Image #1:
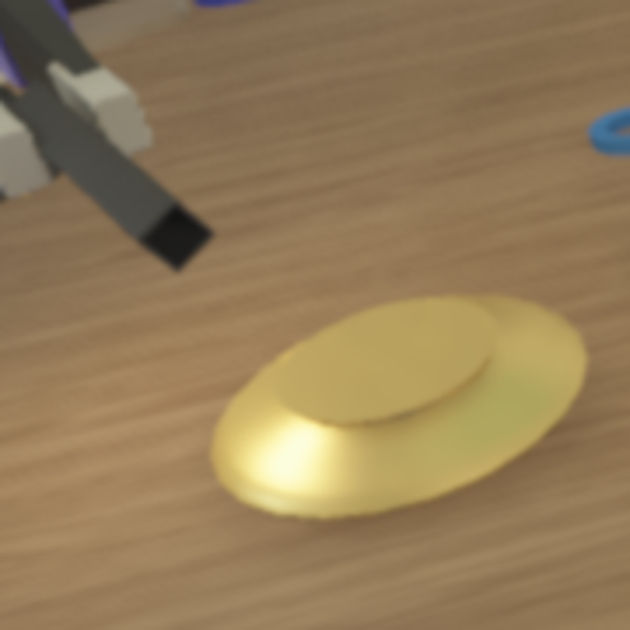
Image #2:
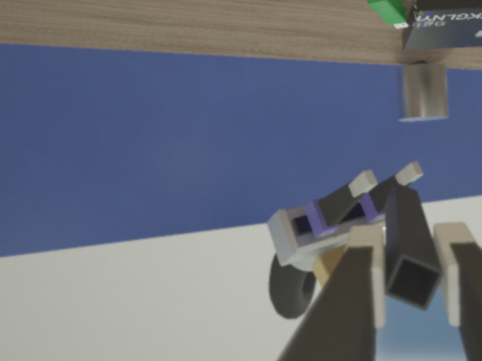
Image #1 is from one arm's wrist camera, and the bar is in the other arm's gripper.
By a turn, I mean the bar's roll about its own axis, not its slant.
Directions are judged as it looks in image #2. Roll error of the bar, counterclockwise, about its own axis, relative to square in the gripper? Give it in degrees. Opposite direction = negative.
-25.7
